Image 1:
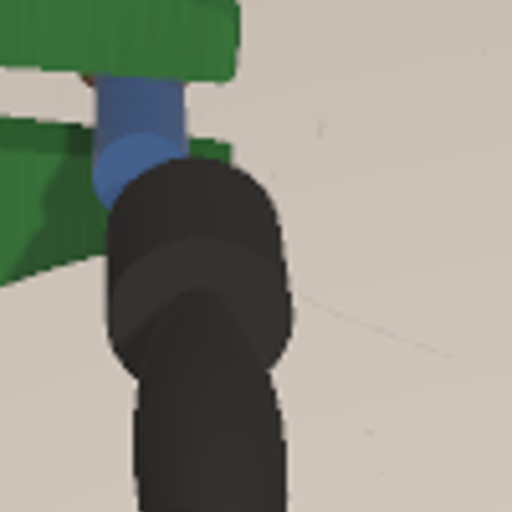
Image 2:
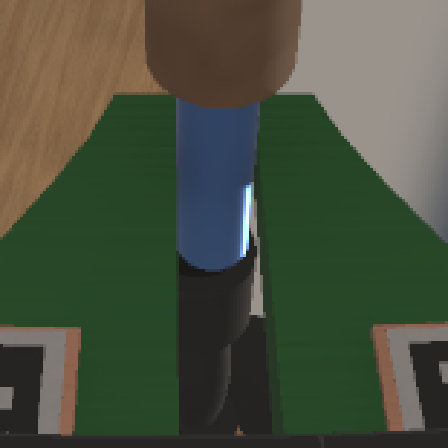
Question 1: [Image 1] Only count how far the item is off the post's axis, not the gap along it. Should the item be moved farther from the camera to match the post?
No
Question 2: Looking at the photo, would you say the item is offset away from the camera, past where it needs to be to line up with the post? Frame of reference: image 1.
Yes
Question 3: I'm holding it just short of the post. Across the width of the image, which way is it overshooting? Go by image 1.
To the right.
